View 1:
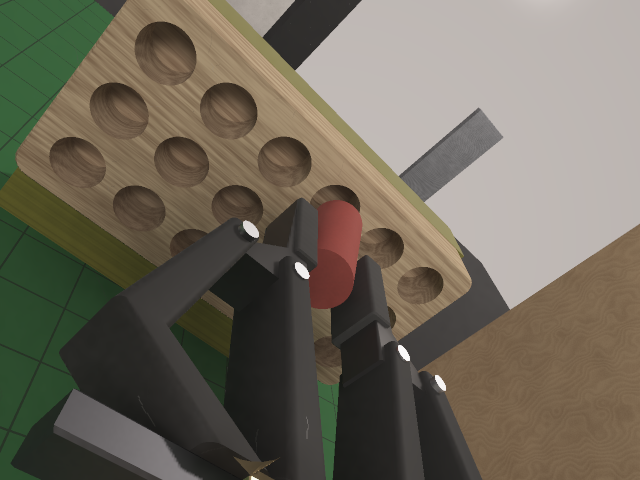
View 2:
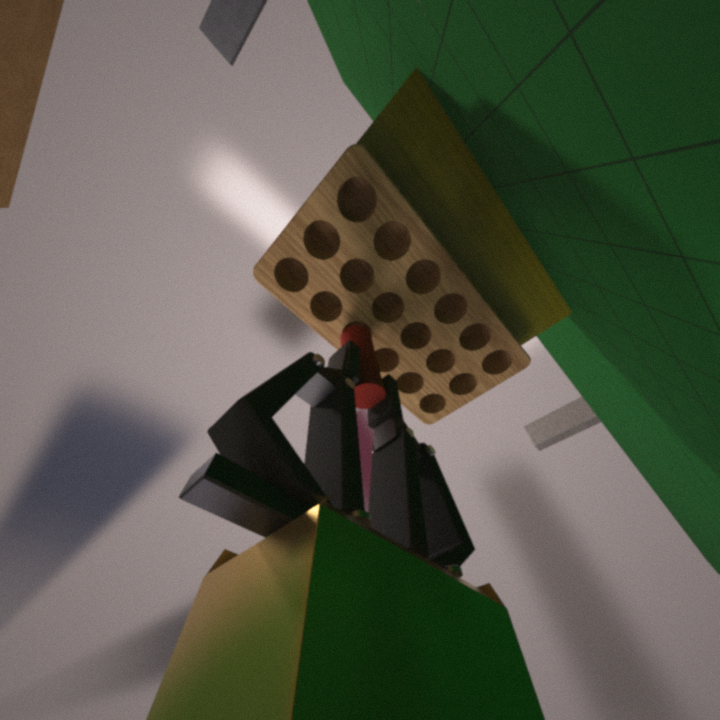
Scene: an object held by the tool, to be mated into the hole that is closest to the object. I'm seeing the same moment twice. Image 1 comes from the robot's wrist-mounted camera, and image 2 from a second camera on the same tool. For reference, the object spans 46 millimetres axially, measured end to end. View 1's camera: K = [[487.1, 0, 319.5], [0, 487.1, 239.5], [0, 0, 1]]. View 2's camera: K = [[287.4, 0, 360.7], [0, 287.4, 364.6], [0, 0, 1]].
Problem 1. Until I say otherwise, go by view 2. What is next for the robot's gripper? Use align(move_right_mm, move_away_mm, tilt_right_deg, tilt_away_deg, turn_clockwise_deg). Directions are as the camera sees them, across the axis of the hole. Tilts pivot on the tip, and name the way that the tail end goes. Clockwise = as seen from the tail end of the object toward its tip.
align(0.7, 2.4, -10, -9, 0)
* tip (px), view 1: (336, 224)
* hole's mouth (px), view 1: (334, 208)
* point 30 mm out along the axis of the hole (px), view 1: (339, 250)
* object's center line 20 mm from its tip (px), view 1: (330, 244)
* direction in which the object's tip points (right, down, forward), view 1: [0.13, -0.36, 0.92]
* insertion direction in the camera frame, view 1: [-0.02, -0.51, 0.86]
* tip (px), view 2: (355, 337)
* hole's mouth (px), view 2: (357, 335)
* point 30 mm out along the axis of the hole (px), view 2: (354, 361)
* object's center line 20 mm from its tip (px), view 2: (359, 360)
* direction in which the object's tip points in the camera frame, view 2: [-0.12, -0.68, 0.72]
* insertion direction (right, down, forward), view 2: [0.03, -0.55, 0.83]
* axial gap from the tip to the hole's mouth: 8.2 mm
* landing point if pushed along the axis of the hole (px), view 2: (356, 331)
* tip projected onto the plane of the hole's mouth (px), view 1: (335, 213)
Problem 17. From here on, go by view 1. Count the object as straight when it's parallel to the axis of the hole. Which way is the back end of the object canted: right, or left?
It's canted left.
